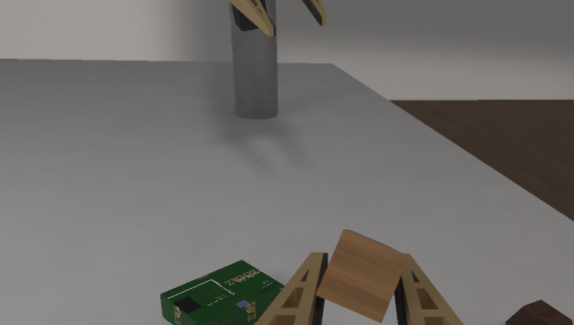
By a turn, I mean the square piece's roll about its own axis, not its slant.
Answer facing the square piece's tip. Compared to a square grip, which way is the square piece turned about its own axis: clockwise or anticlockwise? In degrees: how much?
anticlockwise, 23 deg
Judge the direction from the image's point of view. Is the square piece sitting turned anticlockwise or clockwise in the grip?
clockwise
